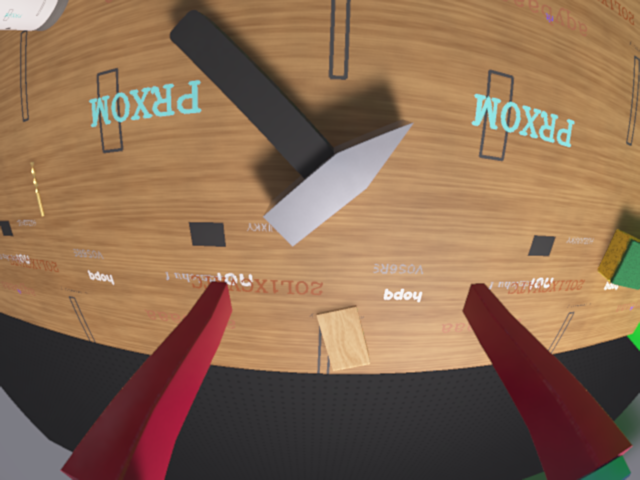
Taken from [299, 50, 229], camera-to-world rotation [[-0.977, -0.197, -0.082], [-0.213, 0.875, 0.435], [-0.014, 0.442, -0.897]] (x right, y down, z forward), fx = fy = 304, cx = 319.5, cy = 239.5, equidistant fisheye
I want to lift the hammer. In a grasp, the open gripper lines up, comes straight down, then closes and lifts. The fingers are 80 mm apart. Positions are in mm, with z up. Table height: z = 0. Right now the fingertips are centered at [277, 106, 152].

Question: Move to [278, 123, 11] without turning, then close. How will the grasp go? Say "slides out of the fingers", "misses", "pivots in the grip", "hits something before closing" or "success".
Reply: hits something before closing

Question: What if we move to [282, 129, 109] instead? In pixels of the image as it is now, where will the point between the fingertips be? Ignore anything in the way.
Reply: [324, 282]

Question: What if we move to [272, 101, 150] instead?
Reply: [371, 287]
